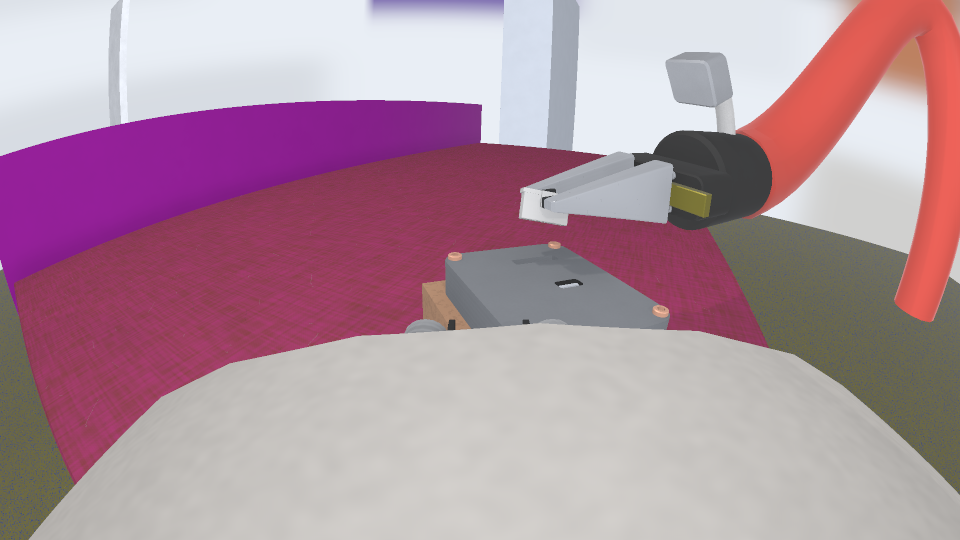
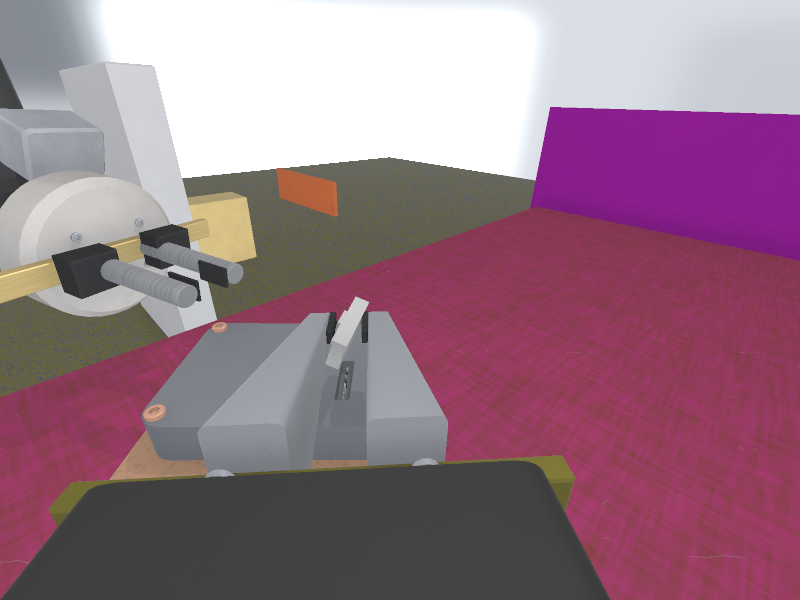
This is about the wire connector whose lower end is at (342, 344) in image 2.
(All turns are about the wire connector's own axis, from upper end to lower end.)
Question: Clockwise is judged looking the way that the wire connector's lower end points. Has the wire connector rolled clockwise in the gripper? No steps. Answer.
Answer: yes

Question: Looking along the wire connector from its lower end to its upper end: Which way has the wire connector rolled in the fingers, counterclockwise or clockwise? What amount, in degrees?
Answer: 18° counterclockwise

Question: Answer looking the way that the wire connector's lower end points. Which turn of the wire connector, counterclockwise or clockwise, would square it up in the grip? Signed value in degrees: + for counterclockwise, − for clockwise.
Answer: +18
